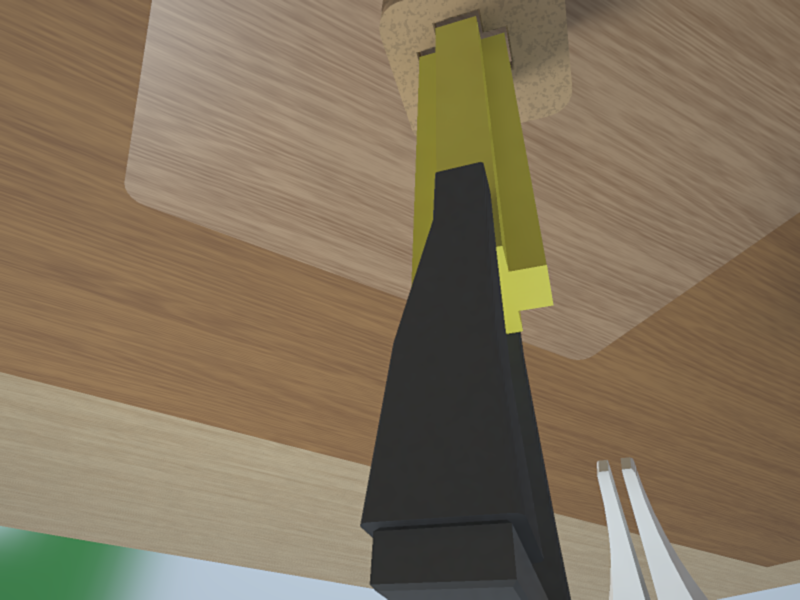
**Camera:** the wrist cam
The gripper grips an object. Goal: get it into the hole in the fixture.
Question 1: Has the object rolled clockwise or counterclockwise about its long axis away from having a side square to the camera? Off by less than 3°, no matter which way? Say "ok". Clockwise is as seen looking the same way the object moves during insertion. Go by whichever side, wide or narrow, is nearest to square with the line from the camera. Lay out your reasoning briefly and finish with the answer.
Across its leading end, its midline runs from (424, 75) to (507, 51)
Square to the camera, that would run from (423, 69) to (508, 57)
So it's rolled about 8° counterclockwise
Answer: Counterclockwise

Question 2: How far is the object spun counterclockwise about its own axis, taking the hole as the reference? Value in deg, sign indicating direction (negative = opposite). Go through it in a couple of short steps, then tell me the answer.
Across its leading end, its midline runs from (424, 75) to (507, 51)
Matched to the hole, that would run from (424, 75) to (507, 51)
So it's rolled about 0°
Answer: 0

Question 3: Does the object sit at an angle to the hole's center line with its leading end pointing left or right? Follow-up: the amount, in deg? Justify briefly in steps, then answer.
Leading end at (465, 63)
50 mm back along its center line: (471, 142)
If it were straight, that would be at (471, 142)
The difference has a component of 0.1 px left
At about 3.27 px/mm, that's 0.1 / 3.27 = 0.0 mm
Its tail end leans asin(0.0 / 50) = 0° that way
Answer: 0°

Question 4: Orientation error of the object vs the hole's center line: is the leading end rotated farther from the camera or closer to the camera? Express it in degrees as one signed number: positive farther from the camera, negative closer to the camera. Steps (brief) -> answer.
If it were straight, the object would be seen about 27° from end-on
It's seen about 27° from end-on
Its tail end leans 27 - 27 = 0°
Answer: 0
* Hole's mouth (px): (465, 60)
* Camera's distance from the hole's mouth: 22.5 cm
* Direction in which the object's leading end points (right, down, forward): [0.04, -0.76, 0.64]
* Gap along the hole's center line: 3.4 mm
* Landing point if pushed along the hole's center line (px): (464, 59)
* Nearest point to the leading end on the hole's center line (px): (466, 65)
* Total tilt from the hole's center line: 0°
